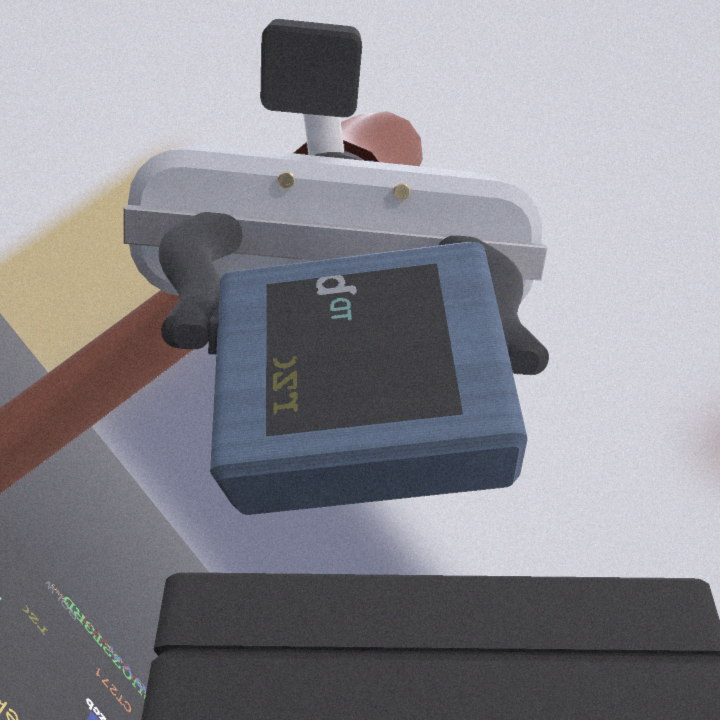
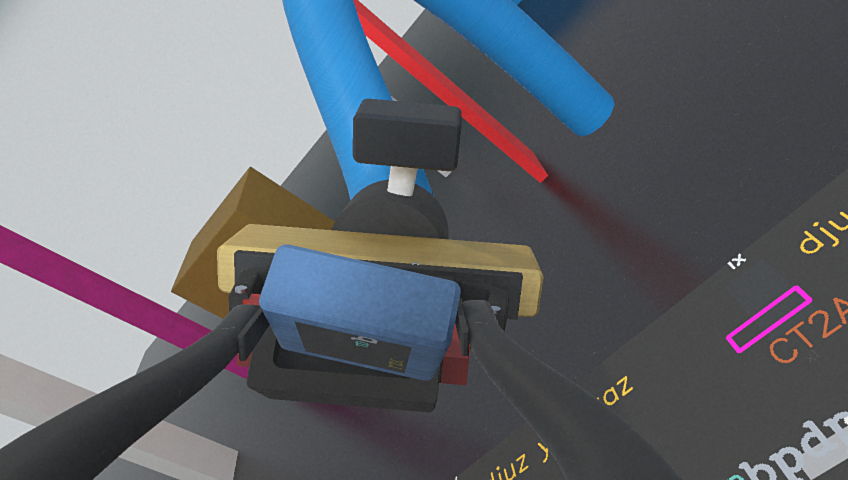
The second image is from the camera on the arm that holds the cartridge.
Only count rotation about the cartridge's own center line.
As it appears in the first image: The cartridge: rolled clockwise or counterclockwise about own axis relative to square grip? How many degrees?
13° counterclockwise
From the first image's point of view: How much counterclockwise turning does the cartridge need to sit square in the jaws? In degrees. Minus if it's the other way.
-13
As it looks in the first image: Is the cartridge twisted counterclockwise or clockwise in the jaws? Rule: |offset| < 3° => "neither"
Counterclockwise
